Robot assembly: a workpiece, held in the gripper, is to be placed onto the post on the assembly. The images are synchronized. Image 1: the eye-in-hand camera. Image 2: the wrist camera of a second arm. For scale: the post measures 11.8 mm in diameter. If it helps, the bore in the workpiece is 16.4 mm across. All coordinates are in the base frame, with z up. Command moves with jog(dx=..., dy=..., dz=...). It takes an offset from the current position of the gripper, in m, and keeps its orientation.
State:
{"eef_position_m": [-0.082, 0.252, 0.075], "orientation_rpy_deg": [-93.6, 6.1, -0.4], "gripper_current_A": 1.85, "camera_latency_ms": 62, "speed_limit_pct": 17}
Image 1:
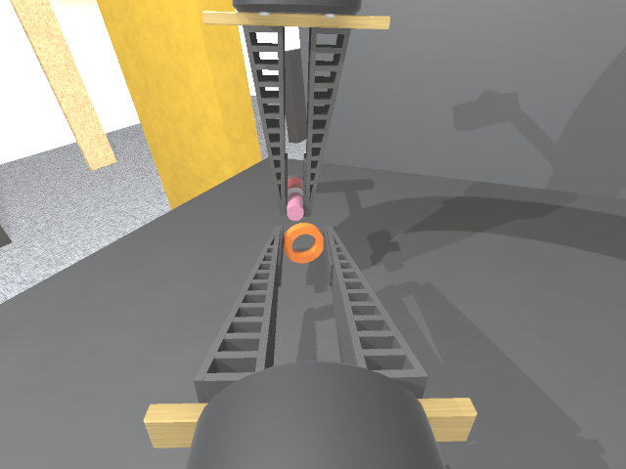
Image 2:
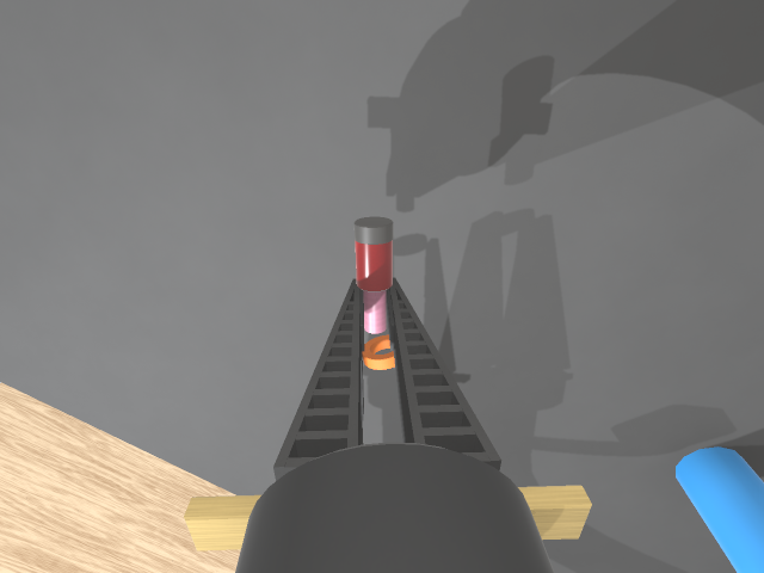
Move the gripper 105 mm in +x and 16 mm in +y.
jog(dx=0.105, dy=0.016, dz=0.000)
